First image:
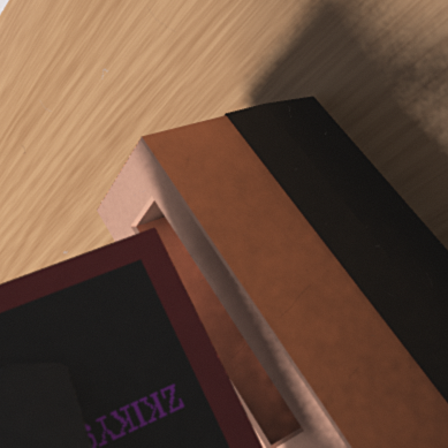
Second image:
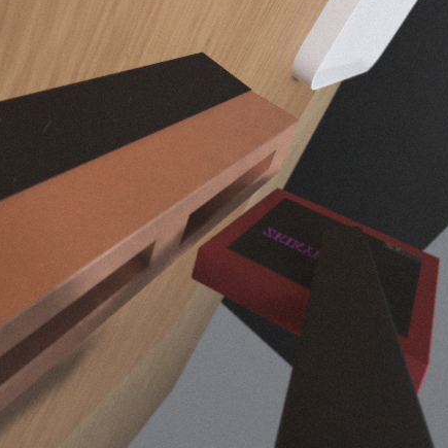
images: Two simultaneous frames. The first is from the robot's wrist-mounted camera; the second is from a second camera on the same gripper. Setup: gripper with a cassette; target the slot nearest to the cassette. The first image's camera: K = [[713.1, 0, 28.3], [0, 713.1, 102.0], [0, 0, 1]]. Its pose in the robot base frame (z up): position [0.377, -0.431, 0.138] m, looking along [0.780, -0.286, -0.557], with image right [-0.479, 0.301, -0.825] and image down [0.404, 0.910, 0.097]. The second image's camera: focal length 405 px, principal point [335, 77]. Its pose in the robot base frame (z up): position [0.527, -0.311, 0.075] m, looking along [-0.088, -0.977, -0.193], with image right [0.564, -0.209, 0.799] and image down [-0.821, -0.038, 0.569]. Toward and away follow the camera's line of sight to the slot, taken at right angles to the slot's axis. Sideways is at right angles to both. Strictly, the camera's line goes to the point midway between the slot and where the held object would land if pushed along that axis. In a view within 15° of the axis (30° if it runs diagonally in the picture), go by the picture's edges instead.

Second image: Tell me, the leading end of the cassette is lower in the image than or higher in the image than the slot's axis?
Lower

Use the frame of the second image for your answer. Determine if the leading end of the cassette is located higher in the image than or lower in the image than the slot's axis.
Lower

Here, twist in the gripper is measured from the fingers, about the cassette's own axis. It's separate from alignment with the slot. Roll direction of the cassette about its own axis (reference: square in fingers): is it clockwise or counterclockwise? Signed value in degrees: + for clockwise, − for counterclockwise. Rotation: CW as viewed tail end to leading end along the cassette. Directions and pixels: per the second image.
28

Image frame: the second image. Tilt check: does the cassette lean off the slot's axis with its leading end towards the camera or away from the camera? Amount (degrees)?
Away, 5 deg

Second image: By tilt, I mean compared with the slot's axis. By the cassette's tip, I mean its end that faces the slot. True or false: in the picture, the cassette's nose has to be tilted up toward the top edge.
True

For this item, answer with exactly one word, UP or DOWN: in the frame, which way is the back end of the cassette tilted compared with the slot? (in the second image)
UP

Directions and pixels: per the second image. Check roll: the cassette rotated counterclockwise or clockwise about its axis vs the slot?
Clockwise

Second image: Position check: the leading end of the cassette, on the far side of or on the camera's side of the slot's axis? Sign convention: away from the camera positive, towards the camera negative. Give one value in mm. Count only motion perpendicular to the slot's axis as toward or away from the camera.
-1.4

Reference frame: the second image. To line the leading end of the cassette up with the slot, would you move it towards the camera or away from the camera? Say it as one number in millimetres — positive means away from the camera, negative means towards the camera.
1.4
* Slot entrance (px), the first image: [206, 316]
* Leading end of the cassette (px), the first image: [206, 353]
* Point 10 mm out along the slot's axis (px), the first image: [162, 335]
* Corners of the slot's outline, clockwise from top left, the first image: [152, 200], [299, 428], [268, 447], [133, 227]
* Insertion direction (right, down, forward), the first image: [0.86, -0.17, 0.48]
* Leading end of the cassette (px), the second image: [240, 224]
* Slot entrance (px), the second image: [237, 188]
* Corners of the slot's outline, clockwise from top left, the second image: [190, 215], [279, 148], [270, 169], [181, 242]
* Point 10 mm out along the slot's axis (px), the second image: [264, 207]
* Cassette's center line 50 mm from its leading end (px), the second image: [412, 306]
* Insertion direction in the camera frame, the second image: [-0.85, -0.47, 0.24]
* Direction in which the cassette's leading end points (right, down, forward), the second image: [-0.91, -0.31, 0.26]
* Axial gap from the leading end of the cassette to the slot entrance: 7.4 mm
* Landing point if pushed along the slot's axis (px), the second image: [220, 210]
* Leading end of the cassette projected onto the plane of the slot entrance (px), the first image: [239, 338]

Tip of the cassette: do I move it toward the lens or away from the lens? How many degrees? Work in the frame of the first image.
Away from the lens, 10°

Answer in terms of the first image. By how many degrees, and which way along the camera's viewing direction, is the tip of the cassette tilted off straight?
10° toward the camera

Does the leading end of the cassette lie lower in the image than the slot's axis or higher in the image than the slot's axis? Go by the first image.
Lower

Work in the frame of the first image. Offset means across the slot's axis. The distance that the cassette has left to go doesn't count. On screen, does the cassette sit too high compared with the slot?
No

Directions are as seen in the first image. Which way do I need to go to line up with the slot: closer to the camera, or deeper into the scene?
Deeper into the scene.
